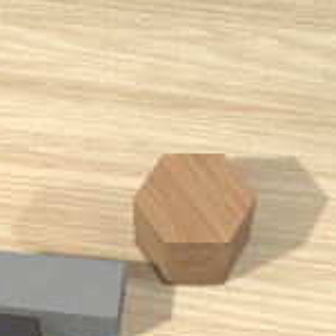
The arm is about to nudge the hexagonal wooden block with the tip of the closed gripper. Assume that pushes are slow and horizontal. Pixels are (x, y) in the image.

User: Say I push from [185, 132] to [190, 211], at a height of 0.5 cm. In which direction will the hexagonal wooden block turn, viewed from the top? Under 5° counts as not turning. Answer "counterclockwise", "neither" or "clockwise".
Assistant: neither
